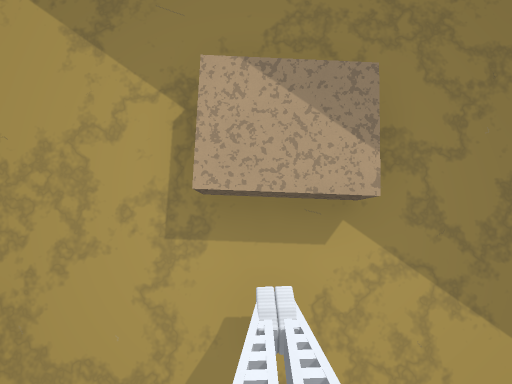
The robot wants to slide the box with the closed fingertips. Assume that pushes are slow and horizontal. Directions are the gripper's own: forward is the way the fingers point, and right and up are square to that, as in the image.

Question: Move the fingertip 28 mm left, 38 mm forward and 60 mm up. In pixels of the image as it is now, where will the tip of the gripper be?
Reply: (216, 161)

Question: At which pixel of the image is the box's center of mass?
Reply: (284, 133)

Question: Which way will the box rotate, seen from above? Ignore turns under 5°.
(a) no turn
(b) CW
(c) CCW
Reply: b
